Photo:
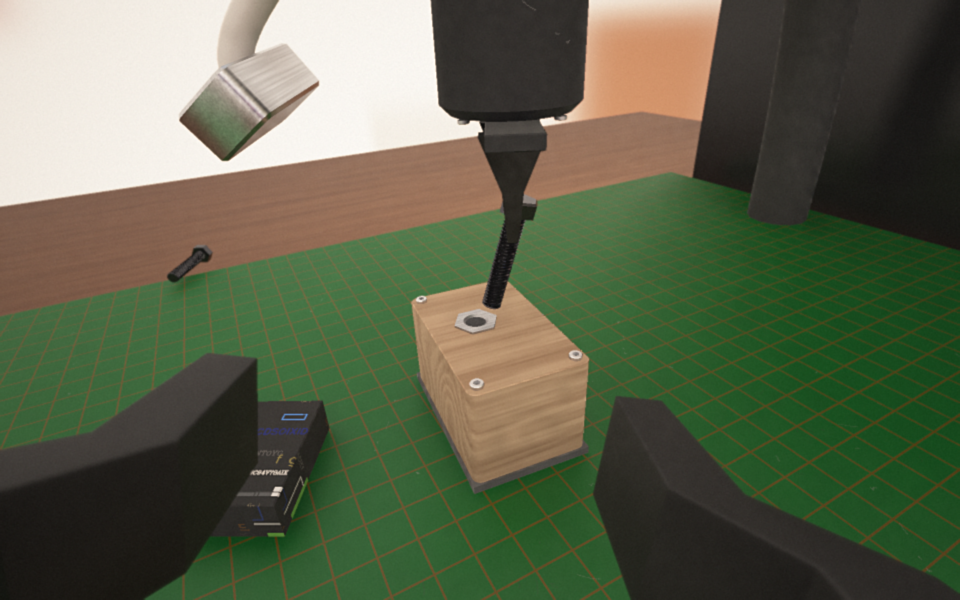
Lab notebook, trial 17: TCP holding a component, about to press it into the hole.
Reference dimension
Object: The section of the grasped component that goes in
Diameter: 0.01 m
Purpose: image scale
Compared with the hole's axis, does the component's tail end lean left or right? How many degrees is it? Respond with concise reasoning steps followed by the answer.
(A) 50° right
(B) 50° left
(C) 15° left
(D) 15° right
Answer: Lower end at (491, 304)
30 mm back along its center line: (506, 250)
If it were straight, that would be at (489, 249)
The difference has a component of 16.9 px right
At about 2.11 px/mm, that's 16.9 / 2.11 = 8.0 mm
Its tail end leans asin(8.0 / 30) = 15° that way, so its lower end points left
Answer: D
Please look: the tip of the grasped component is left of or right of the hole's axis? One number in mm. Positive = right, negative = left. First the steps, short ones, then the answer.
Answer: Lower end at (491, 304), hole at (475, 320)
Gap along the axis ≈ 9.2 mm
Pushed straight in, it lands at (491, 320)
Its miss has a component of 15.9 px right
Scale that way ≈ 1.95 px/mm
Offset = 15.9 / 1.95 = 8.2 mm
Answer: 8.2
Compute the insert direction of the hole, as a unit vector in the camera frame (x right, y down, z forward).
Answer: [0.05, 0.87, 0.48]
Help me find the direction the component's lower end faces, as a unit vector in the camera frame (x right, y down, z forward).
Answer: [-0.22, 0.85, 0.47]
